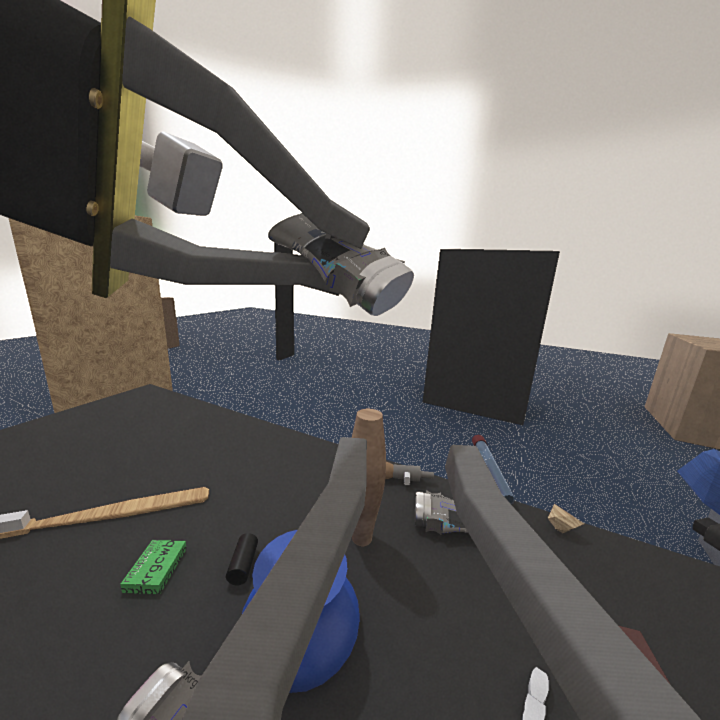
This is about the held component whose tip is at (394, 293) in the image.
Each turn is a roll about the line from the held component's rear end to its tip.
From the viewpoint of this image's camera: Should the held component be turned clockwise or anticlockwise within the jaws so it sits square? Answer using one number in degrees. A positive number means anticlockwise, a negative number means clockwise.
-16
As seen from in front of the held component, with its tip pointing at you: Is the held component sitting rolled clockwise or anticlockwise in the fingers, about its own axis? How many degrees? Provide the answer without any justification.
anticlockwise, 16 degrees
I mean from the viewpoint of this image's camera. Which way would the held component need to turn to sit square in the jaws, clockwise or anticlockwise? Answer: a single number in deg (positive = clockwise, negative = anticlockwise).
+16
